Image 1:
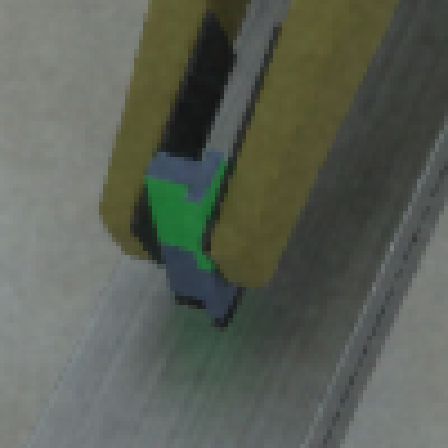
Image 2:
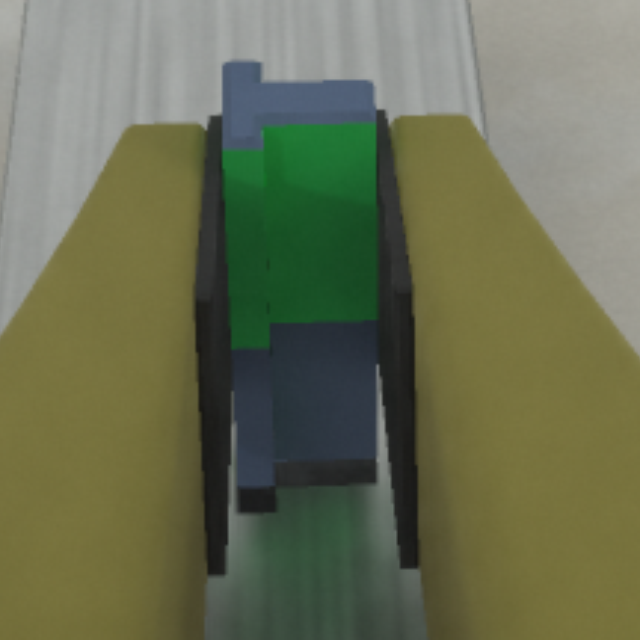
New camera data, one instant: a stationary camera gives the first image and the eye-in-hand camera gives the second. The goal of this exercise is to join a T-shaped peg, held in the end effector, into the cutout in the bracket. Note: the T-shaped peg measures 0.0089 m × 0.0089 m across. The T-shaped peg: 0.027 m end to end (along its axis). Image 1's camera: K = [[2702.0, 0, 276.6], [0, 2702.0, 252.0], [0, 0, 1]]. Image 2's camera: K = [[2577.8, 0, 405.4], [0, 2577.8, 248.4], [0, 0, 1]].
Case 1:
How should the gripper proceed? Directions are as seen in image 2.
It's lined up and straight, so push it straight in.
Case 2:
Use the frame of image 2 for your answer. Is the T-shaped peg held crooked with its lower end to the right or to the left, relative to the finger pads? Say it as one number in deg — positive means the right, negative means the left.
0
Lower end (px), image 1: (205, 289)
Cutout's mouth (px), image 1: (207, 296)
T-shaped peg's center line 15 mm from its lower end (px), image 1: (192, 224)
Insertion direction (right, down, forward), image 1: [0.09, 0.60, 0.79]
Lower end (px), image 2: (307, 444)
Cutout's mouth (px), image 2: (306, 462)
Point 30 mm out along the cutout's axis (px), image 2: (293, 76)
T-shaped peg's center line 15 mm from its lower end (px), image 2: (302, 259)
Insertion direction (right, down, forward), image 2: [0.00, 0.79, 0.61]
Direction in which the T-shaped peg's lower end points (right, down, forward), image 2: [-0.01, 0.79, 0.61]
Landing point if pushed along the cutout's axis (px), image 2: (307, 462)
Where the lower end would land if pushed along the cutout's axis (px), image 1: (207, 296)
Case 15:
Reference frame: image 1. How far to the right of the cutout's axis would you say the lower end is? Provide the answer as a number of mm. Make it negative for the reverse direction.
0
